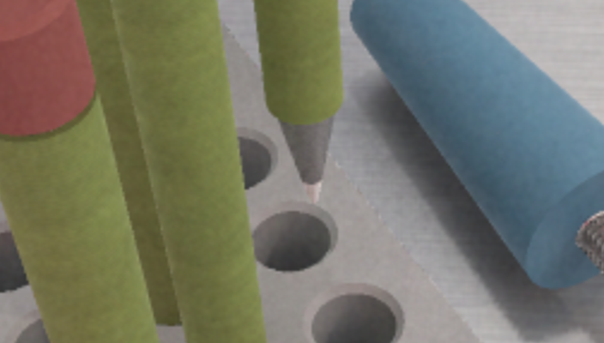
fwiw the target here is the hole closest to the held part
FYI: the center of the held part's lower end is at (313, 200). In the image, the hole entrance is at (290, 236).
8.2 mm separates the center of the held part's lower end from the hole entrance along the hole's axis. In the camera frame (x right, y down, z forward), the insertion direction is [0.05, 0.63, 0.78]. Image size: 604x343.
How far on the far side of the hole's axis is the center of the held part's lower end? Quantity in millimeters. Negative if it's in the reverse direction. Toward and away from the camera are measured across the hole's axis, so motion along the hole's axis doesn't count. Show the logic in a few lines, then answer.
Leading end at (313, 200), hole at (290, 236)
Gap along the axis ≈ 8.2 mm
Pushed straight in, it lands at (316, 230)
Its miss has a component of 2.8 px away from the camera
Scale that way ≈ 3.99 px/mm
Offset = 2.8 / 3.99 = 0.7 mm
Answer: 0.7
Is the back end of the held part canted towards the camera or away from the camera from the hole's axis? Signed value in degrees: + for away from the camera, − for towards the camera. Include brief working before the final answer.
If it were straight, the held part would be seen about 43° from end-on
It's seen about 43° from end-on
Its back end leans 43 - 43 = 0°
Answer: 0
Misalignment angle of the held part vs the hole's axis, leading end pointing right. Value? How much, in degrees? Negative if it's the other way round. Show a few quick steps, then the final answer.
Leading end at (313, 200)
30 mm back along its center line: (302, 76)
If it were straight, that would be at (302, 76)
The difference has a component of 0.0 px right
At about 6.04 px/mm, that's 0.0 / 6.04 = 0.0 mm
Its back end leans asin(0.0 / 30) = 0° that way
Answer: 0
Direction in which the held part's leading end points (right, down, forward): [0.05, 0.63, 0.78]
